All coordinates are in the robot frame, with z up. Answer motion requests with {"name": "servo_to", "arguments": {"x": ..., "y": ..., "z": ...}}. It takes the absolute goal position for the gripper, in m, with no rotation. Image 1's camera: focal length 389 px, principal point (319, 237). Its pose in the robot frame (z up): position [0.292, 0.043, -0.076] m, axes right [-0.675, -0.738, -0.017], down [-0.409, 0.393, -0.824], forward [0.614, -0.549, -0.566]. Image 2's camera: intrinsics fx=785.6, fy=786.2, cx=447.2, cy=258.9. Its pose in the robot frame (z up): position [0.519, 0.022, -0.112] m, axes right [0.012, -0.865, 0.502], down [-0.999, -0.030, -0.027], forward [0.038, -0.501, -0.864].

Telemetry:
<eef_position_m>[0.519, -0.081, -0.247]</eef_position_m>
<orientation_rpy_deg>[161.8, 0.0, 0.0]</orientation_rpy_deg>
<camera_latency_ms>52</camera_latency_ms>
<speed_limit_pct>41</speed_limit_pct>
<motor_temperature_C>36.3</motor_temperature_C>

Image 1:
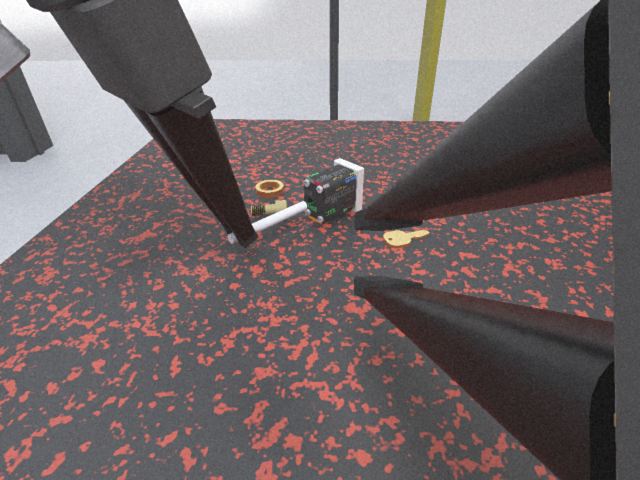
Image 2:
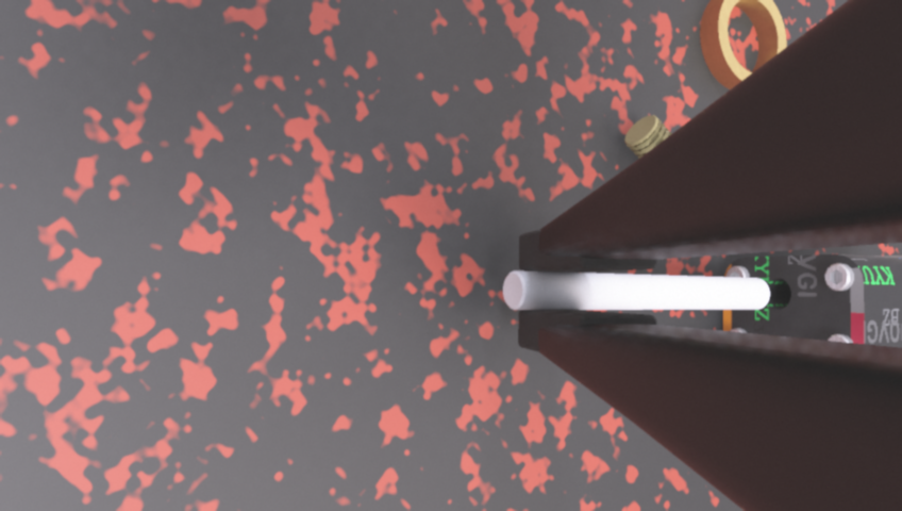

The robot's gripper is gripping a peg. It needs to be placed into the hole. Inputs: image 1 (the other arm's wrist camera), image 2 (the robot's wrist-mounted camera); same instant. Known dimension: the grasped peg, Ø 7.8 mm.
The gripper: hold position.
{"name": "servo_to", "arguments": {"x": 0.519, "y": -0.081, "z": -0.247}}
